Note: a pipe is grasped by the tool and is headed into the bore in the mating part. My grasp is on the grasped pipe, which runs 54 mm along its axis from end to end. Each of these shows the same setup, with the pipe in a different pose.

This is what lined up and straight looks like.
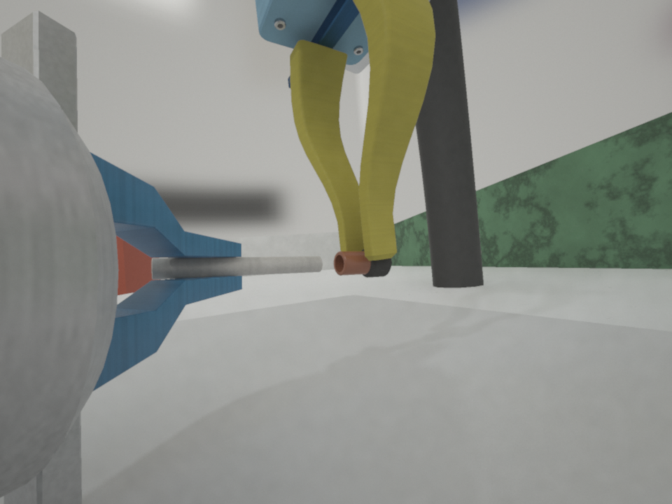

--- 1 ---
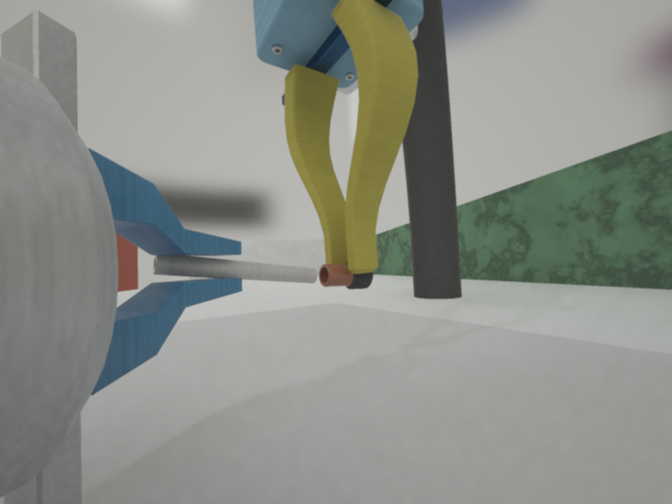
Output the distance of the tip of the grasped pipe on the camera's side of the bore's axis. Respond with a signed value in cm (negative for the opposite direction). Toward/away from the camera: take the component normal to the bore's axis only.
+0.44
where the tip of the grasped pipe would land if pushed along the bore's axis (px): (329, 275)
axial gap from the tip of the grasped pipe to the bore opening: 0.78 cm
